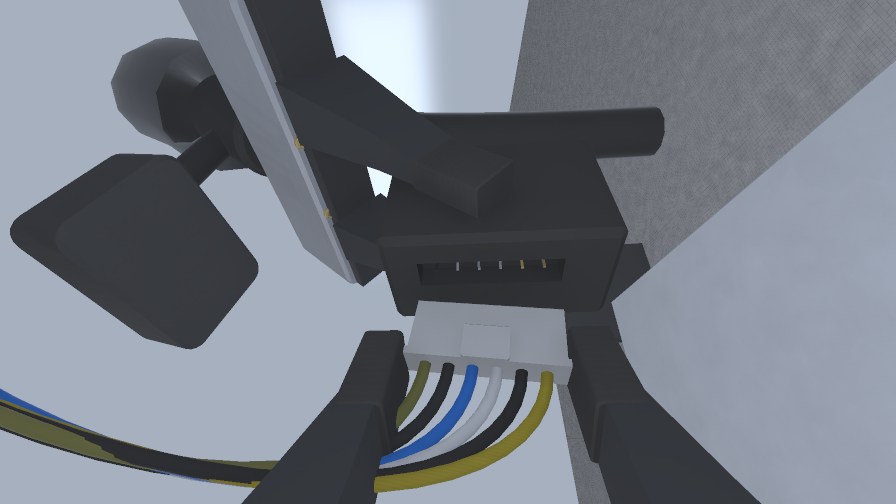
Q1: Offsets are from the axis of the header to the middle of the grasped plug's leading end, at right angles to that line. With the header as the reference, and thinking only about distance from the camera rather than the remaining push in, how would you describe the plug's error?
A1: Further from the camera than the target
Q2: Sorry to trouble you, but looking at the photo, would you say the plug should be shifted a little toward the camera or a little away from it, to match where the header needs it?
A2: toward
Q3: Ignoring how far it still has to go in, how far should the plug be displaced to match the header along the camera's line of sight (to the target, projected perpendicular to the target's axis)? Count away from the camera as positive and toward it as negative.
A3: -8.4 mm
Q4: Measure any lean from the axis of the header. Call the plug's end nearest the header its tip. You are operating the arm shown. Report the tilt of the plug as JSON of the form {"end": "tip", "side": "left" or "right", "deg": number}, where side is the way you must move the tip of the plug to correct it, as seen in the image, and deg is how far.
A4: {"end": "tip", "side": "left", "deg": 6}
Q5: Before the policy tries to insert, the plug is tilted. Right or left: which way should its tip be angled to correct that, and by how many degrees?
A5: Left, 6 degrees
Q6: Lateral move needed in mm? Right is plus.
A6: 0.8 mm
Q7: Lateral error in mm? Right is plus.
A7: -0.8 mm
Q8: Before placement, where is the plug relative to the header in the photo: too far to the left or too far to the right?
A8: It's too far to the left.
